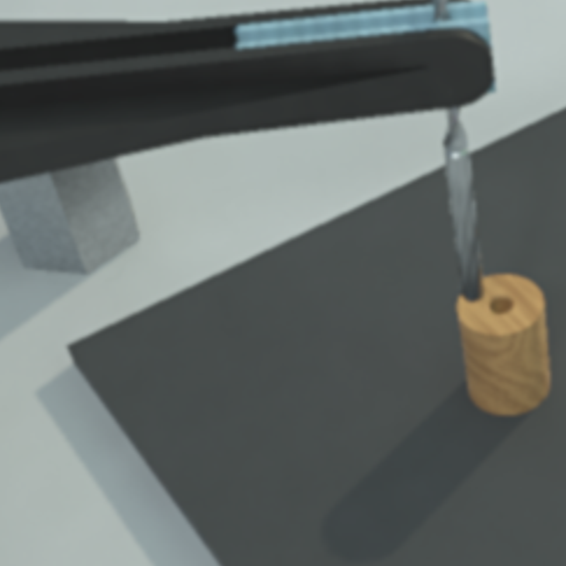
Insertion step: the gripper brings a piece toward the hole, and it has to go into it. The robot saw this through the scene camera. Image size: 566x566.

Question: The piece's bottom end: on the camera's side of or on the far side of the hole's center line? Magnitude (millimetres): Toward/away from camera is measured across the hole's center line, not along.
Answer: camera's side, 4 mm

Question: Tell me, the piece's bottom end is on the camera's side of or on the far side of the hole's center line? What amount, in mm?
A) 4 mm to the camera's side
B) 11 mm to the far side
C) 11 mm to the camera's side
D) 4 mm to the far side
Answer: A

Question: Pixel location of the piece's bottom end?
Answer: (473, 296)

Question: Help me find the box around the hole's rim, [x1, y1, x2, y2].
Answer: [488, 295, 512, 312]

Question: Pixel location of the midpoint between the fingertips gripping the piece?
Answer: (491, 47)

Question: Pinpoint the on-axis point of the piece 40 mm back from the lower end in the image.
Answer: (445, 64)

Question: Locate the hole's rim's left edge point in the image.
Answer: (488, 305)

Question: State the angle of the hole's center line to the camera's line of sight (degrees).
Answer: 46°

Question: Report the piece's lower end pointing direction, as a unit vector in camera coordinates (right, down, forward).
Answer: [0.02, 0.67, 0.74]

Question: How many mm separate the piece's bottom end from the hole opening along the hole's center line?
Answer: 6 mm

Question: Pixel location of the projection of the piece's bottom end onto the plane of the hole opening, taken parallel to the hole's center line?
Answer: (477, 327)

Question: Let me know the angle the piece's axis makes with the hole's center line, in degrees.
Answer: 0°
